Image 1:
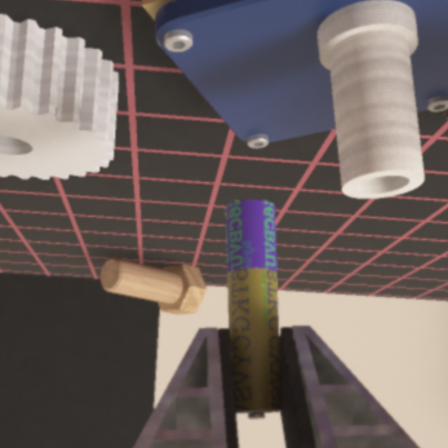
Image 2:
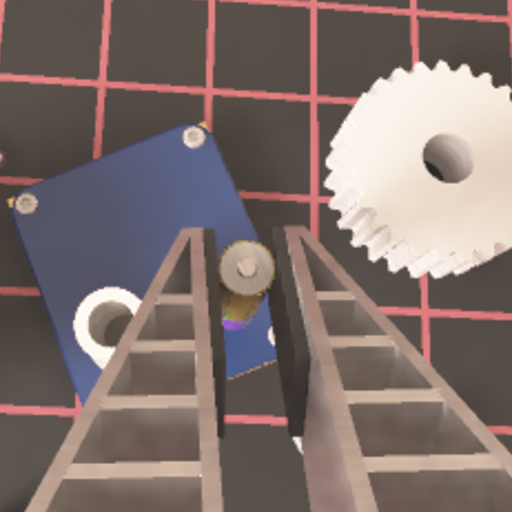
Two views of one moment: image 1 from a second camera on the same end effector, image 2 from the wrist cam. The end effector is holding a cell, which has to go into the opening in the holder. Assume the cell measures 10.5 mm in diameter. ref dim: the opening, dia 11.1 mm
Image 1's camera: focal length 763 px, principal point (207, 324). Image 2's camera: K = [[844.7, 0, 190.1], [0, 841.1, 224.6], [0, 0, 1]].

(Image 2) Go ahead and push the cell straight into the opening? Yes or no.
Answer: No. Swing the cell's rear end 2° to the left, pivoting on its tip. Shift the cell 28.0 mm to the left and 3.5 mm toward the bottom of the picture. Then slide it straight in.
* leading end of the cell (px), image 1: (249, 205)
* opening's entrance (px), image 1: (382, 184)
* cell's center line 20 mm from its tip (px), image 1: (252, 297)
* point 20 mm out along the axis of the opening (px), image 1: (392, 277)
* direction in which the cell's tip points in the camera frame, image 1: [-0.02, -0.99, 0.13]
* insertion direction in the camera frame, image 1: [-0.07, -0.98, 0.17]
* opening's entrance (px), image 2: (111, 324)
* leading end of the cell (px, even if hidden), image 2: (232, 307)
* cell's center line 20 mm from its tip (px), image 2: (238, 292)
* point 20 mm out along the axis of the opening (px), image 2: (99, 314)
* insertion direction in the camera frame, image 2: [0.03, 0.22, 0.98]
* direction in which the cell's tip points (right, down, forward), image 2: [-0.01, 0.25, 0.97]
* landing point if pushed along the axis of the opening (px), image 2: (232, 308)
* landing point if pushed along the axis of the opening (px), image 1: (249, 197)
